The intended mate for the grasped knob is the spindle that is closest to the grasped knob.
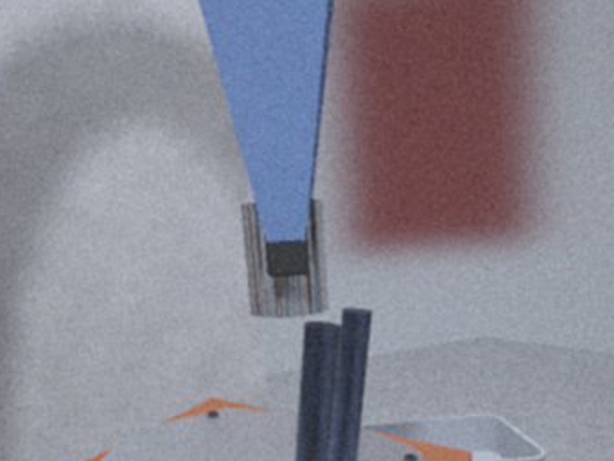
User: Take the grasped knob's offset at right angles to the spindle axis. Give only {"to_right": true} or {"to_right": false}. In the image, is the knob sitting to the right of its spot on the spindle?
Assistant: {"to_right": false}

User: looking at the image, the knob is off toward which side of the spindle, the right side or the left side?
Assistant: the left side

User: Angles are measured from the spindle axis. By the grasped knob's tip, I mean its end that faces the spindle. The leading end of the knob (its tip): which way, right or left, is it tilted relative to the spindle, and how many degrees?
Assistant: Right, 8°

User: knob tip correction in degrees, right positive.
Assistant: -8

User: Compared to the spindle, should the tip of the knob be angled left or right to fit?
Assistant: Left.
